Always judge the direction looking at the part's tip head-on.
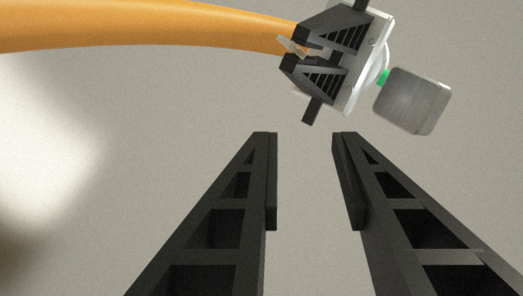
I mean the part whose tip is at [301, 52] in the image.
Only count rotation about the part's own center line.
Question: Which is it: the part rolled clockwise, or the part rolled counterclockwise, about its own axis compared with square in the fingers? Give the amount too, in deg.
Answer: 18 degrees clockwise

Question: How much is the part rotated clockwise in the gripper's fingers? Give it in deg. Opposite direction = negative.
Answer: 18
